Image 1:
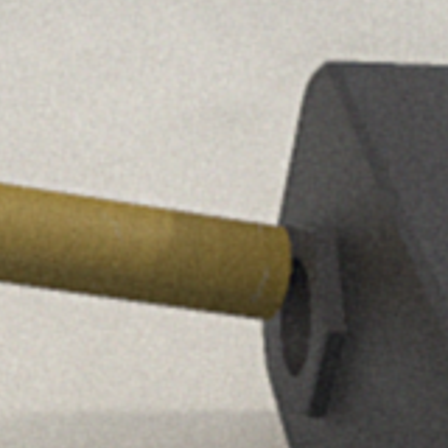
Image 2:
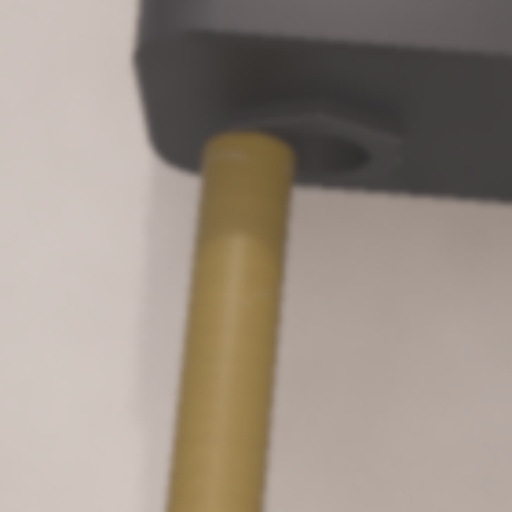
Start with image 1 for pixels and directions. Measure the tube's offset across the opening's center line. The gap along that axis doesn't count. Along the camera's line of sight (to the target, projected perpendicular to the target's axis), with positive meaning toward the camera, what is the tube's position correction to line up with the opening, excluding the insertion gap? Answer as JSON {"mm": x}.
{"mm": 7}

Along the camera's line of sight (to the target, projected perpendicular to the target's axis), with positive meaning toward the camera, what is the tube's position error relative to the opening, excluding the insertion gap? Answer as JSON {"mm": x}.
{"mm": -7}

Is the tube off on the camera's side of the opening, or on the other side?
the other side

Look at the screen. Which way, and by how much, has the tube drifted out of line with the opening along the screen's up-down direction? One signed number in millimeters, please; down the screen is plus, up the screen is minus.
-6 mm

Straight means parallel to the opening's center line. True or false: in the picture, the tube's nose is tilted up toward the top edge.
False

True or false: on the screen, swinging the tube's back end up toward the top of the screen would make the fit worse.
True

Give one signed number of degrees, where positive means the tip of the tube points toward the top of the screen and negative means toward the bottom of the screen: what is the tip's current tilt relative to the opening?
-6.8

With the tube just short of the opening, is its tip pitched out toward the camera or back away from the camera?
Back away from the camera

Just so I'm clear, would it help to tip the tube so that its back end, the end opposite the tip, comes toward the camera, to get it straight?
No
